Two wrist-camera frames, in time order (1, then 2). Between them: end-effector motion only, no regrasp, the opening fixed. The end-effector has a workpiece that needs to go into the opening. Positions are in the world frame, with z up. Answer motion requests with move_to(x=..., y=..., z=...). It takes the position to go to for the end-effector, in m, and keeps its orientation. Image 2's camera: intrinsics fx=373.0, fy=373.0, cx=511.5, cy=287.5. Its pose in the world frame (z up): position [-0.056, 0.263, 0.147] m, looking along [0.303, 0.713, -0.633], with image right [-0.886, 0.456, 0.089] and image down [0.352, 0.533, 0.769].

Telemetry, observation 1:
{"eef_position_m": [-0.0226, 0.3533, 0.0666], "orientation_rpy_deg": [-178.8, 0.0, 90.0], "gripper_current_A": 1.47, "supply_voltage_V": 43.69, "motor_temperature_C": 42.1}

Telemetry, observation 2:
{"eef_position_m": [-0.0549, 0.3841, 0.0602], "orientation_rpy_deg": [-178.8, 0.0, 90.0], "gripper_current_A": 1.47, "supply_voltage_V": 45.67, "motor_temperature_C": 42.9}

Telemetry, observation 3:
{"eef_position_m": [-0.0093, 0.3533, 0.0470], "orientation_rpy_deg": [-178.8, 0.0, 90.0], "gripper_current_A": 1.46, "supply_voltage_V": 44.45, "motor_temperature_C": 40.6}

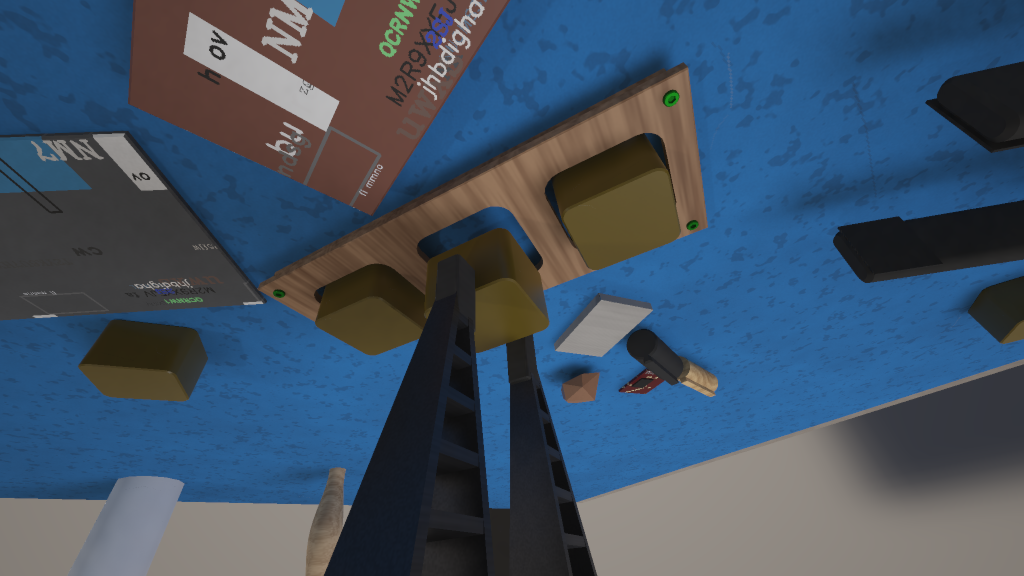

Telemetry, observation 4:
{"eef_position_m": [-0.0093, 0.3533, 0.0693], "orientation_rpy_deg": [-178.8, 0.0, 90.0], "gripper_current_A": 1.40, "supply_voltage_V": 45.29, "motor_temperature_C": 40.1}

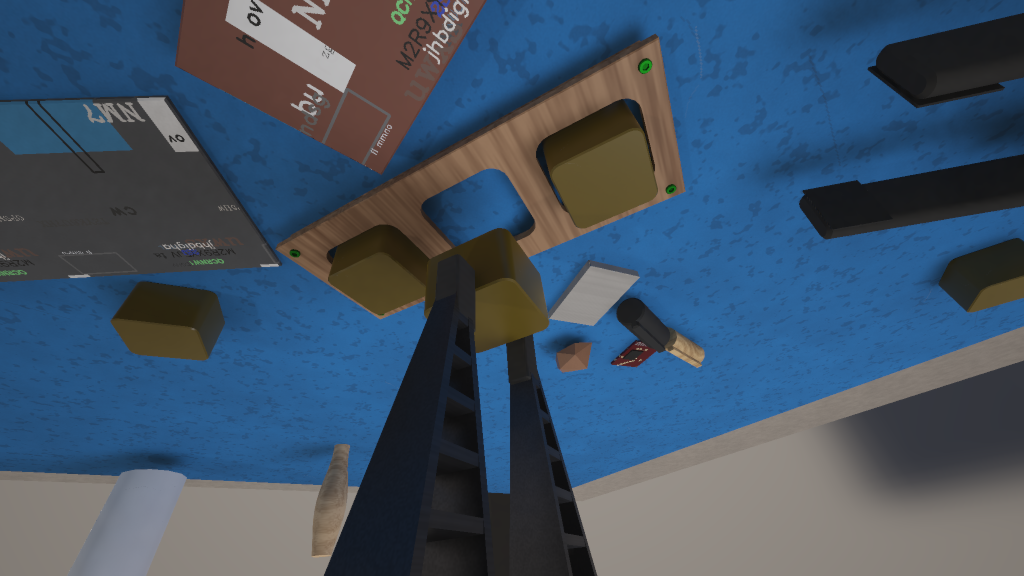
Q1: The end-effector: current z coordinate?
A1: 0.0693 m
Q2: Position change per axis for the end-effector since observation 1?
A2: [0.0133, 0.0000, 0.0027]
